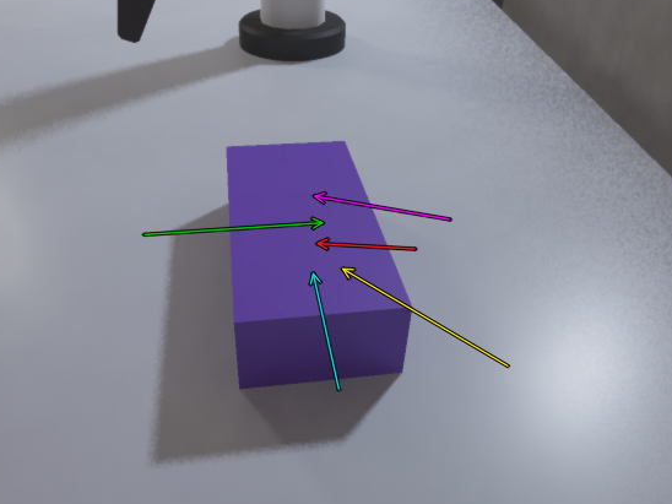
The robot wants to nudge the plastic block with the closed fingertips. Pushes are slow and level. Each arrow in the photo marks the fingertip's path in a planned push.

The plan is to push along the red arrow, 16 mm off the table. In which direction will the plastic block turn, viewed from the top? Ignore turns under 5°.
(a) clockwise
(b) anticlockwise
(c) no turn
c
